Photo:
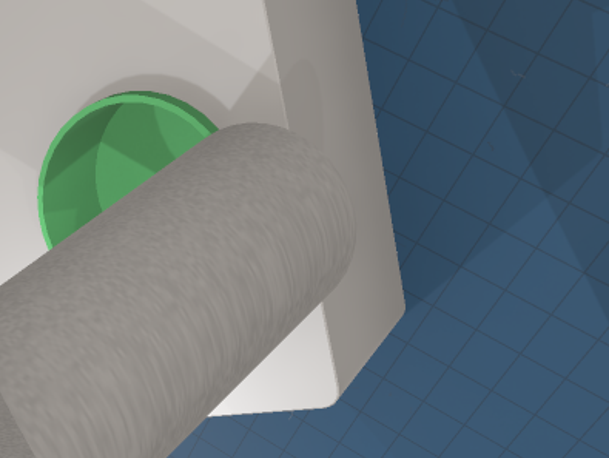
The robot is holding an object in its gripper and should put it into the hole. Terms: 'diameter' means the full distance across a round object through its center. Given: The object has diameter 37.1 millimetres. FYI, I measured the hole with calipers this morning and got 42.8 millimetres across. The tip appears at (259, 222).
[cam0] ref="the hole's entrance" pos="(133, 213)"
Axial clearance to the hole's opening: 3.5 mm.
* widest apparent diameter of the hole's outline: 214 px
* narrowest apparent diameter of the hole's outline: 188 px
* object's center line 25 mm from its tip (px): (190, 281)
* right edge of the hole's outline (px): (233, 234)
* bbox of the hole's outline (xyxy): [42, 103, 234, 313]
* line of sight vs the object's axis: 36 degrees
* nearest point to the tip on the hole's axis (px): (125, 218)
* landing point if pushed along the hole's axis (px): (266, 217)

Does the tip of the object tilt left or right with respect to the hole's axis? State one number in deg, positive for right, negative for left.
6

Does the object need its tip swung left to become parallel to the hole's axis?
yes

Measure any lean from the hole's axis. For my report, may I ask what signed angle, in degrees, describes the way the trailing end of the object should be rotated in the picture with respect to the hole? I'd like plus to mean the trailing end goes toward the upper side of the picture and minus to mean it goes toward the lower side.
+8°

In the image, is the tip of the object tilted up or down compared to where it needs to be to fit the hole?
up
